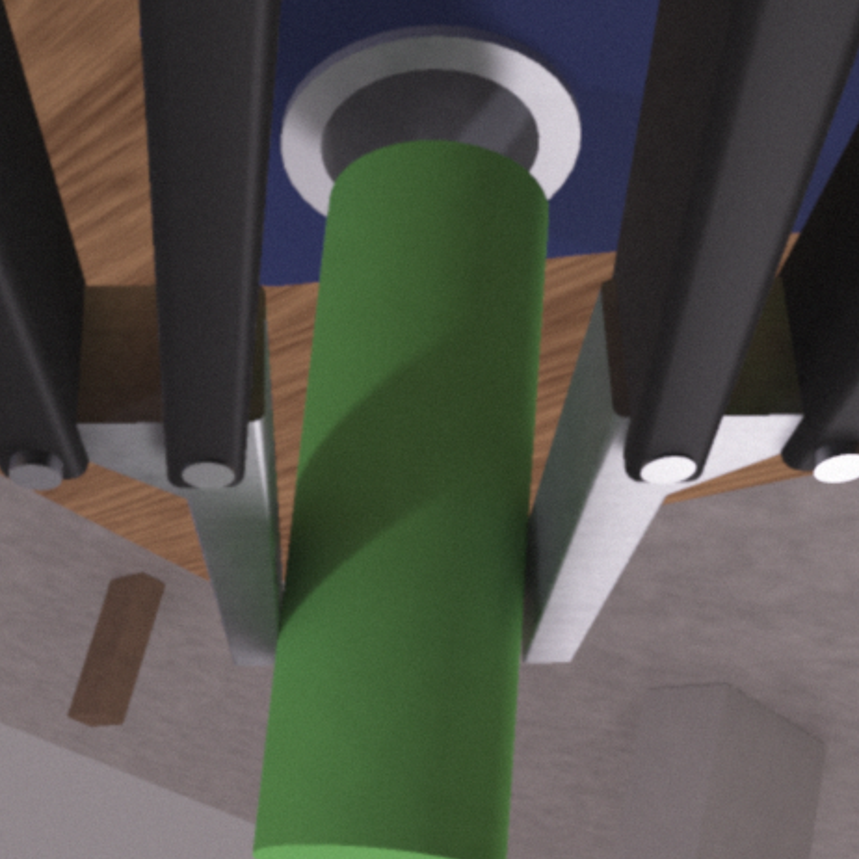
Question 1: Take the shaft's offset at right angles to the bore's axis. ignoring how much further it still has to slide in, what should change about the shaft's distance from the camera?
make it farther

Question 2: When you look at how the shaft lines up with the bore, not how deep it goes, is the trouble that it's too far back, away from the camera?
No

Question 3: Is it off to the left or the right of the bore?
right

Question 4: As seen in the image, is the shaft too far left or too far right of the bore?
Too far right

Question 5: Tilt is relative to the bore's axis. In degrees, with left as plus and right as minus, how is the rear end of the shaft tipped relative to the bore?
+4.5°

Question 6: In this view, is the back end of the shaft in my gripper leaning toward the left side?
Yes

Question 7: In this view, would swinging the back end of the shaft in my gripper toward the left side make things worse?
Yes

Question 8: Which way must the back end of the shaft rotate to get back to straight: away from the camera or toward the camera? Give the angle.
Toward the camera, 2.9°

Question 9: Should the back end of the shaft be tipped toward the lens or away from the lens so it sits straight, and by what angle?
Toward the lens, 2.9°

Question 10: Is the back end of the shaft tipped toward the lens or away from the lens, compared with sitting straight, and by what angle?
Away from the lens, 2.9°
